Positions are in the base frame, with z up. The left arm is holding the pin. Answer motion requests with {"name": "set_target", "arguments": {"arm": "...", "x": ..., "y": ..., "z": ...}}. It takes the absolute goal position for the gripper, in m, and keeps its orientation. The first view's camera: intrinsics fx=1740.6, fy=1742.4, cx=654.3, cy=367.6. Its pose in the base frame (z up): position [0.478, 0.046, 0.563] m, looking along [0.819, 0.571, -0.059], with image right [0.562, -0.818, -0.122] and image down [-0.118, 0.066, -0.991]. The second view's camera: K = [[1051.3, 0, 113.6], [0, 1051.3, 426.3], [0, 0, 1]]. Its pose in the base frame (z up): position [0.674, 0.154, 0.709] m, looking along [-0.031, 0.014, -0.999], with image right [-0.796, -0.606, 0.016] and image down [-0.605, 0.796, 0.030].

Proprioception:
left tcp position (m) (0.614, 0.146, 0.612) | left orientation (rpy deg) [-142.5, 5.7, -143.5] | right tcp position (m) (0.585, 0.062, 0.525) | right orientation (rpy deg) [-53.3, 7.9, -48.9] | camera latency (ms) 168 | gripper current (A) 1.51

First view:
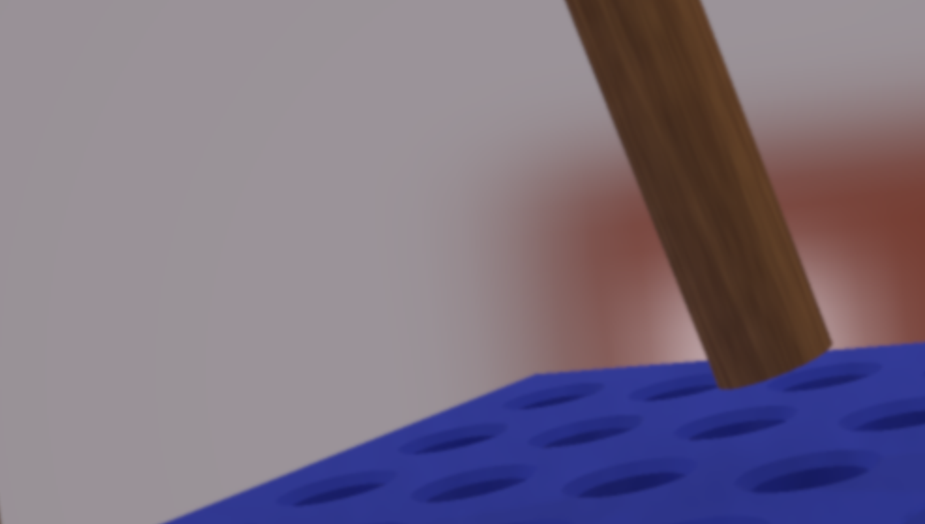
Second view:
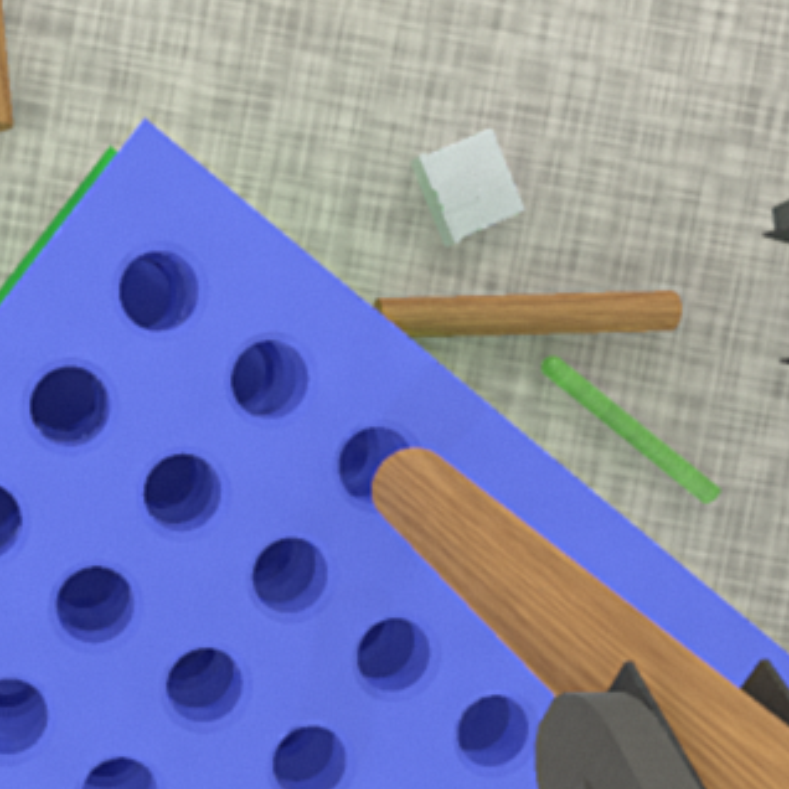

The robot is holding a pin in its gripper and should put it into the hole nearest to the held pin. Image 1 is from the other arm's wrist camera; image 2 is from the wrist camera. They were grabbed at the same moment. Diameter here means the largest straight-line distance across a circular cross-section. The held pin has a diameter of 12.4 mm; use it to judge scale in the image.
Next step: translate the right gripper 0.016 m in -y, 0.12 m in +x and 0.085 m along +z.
{"name": "set_target", "arguments": {"arm": "right", "x": 0.705, "y": 0.046, "z": 0.610}}
